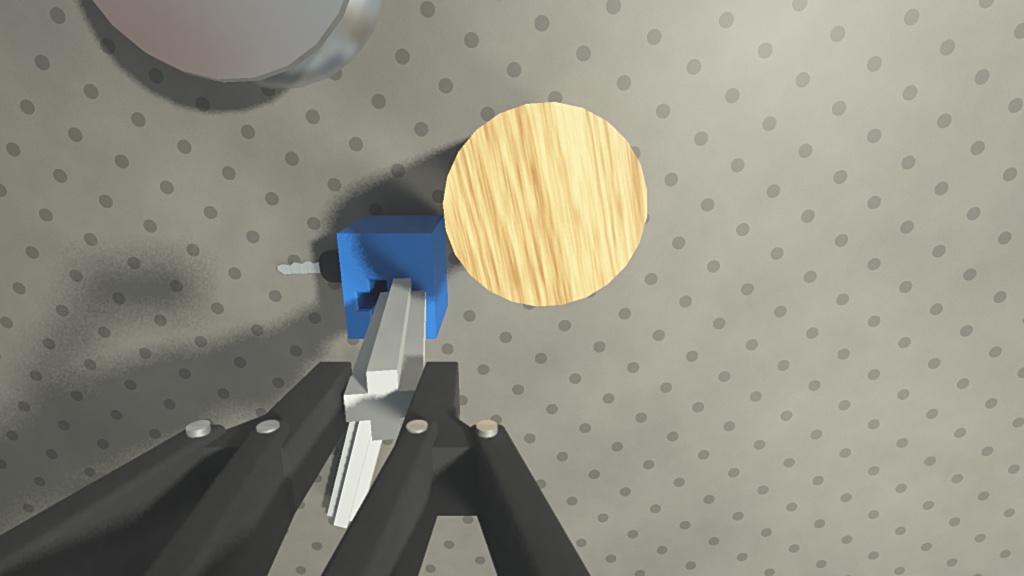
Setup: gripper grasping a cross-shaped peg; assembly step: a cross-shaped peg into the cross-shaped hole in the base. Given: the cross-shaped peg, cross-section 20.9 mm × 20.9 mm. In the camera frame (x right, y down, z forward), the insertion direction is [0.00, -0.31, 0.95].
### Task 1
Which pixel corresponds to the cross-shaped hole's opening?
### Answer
[379, 301]

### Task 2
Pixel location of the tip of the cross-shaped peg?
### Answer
[403, 299]

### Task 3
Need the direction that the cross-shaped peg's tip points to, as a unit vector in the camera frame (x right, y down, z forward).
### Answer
[-0.15, -0.25, 0.96]

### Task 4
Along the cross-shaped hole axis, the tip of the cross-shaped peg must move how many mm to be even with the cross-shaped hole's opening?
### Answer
2.0 mm

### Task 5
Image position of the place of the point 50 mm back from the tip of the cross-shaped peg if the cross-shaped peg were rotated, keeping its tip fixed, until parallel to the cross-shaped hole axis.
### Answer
[377, 342]

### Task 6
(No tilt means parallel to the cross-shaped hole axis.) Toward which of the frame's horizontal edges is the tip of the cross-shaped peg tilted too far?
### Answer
Toward the bottom edge

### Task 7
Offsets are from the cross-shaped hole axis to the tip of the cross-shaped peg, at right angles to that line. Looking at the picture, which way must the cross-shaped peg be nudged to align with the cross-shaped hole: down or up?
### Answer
Down

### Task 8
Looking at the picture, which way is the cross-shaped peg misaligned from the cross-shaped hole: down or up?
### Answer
Up

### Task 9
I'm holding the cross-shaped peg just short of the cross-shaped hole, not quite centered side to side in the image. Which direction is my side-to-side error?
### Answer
Rightward.

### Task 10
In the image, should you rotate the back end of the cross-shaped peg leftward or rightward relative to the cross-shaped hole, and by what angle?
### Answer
Leftward, 9°

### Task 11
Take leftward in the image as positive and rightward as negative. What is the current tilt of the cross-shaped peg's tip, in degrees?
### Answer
9°

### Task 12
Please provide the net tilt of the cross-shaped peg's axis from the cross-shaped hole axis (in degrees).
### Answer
9 degrees
